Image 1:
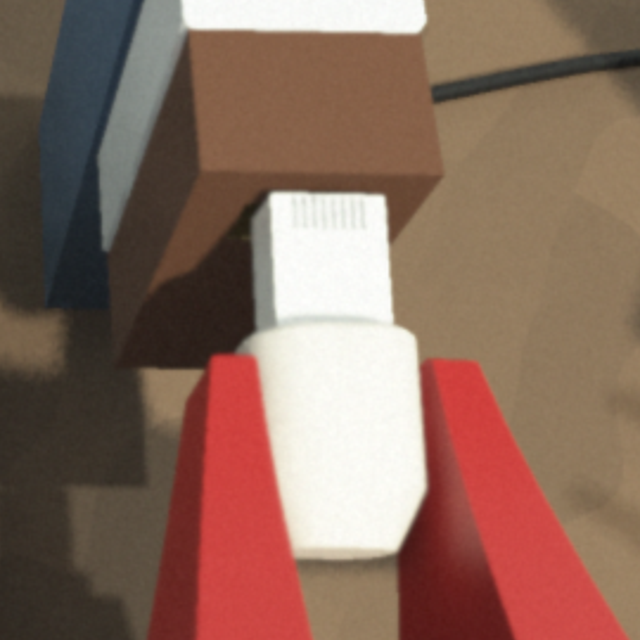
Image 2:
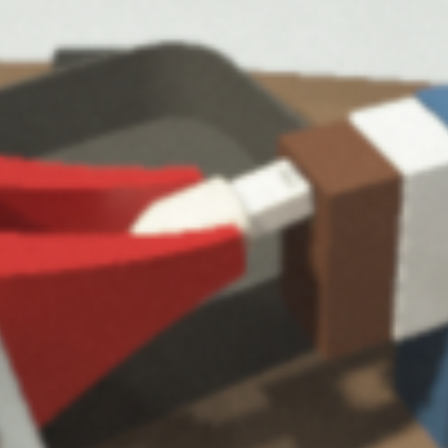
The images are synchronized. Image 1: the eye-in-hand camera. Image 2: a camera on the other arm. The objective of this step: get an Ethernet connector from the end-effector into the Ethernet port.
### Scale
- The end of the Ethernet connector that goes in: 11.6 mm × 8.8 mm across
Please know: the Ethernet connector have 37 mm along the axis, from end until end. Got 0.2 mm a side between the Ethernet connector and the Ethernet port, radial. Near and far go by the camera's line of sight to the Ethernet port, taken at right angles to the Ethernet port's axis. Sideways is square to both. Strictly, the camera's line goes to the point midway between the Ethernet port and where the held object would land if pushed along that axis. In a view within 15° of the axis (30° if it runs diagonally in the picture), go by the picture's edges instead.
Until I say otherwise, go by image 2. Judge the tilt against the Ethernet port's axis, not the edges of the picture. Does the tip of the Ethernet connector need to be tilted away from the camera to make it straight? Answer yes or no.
yes
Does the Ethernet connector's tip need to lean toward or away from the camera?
It needs to lean away from the camera.
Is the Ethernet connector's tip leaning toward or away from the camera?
It's leaning toward the camera.
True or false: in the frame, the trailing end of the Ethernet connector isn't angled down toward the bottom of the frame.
False
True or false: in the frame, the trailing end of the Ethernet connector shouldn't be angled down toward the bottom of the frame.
True
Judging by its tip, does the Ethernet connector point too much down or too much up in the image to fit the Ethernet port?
up
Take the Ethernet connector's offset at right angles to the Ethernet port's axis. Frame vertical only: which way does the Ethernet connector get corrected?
Toward the bottom
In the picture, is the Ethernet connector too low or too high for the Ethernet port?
It's too high in the picture.
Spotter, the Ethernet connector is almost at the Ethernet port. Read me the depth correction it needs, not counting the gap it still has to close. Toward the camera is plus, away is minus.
-3.8 mm
